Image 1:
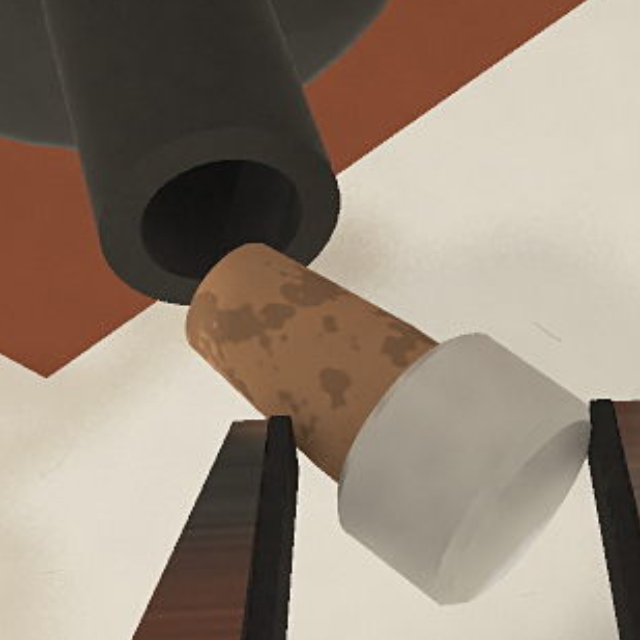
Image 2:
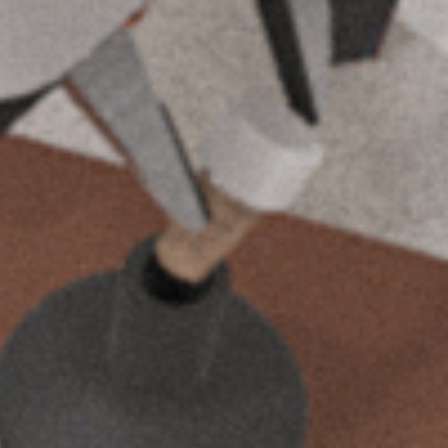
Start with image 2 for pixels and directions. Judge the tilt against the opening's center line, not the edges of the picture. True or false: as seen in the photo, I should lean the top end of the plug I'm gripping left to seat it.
True

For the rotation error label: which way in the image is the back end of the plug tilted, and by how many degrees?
Right, 21°

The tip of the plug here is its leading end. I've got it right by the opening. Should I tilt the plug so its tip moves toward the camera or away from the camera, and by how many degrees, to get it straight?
Tip away from the camera, 26°

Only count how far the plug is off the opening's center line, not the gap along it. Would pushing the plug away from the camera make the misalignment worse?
No

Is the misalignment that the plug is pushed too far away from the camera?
No

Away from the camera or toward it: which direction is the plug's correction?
Away from the camera.
